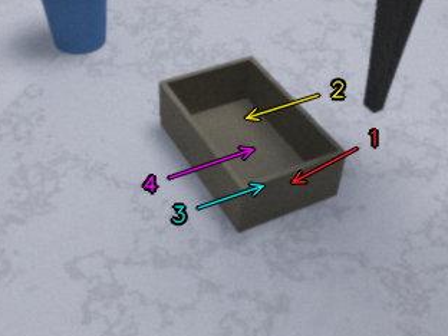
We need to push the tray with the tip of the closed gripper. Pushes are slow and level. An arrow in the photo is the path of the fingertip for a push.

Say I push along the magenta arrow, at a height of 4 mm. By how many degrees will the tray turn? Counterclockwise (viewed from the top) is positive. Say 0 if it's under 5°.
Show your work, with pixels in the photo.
The push goes from (169, 177) to (252, 149).
In the photo, it goes mostly right.
The center of mass is at (245, 142). Projected to the push's height, it's at (244, 153).
The push's line passes through the center of mass.
Pushing right, through the center of mass, slides it with almost no turn.
Answer: 0
